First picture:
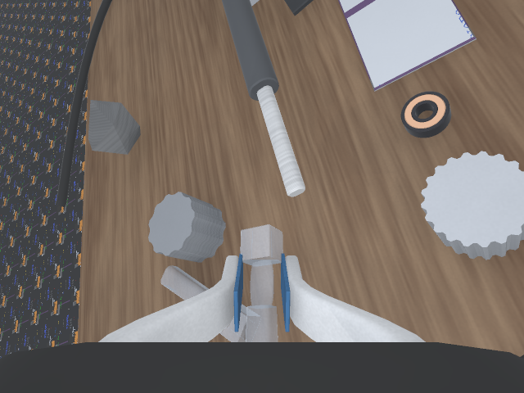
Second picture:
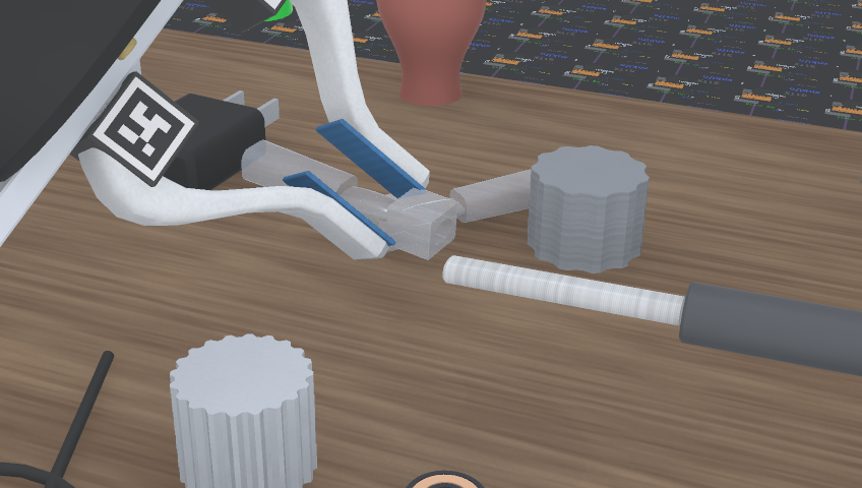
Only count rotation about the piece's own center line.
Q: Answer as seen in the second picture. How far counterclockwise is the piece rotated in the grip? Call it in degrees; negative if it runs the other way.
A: -32
